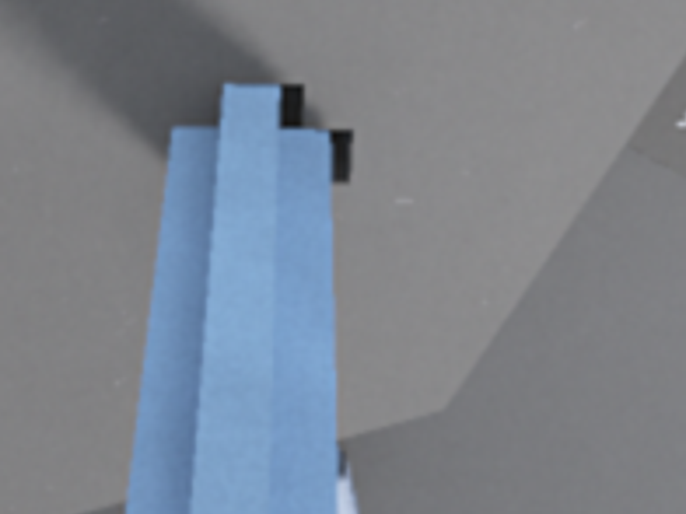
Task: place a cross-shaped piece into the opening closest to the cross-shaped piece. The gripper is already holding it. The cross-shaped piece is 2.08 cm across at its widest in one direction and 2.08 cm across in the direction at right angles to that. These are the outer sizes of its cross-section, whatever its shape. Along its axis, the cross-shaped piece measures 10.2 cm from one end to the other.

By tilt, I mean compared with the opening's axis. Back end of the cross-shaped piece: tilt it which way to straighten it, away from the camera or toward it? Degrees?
Toward the camera, 2°
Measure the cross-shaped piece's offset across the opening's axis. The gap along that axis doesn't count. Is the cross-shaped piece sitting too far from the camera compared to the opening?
No
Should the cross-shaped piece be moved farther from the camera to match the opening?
Yes
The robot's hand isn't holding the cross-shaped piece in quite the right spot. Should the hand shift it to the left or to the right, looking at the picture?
It should shift it to the right.
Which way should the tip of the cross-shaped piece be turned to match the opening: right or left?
Left
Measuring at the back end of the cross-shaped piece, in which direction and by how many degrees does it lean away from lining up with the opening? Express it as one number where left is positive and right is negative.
+2°
